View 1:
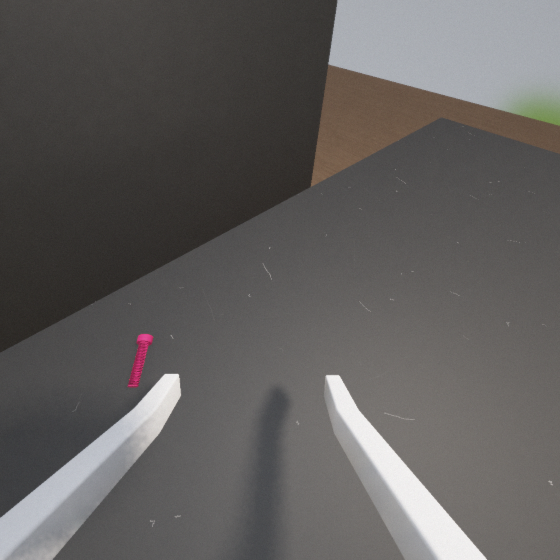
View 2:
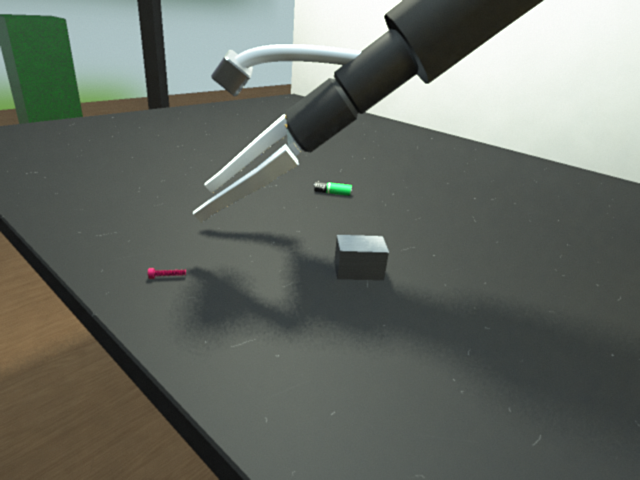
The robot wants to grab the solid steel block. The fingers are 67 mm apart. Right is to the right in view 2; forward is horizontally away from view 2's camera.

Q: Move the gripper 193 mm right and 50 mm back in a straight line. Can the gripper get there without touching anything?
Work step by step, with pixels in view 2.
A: Path of the gripper's tip: (203, 201) to (398, 236)
Height above the table: 42 mm to 42 mm
Nothing is in the way.
Answer: Yes.
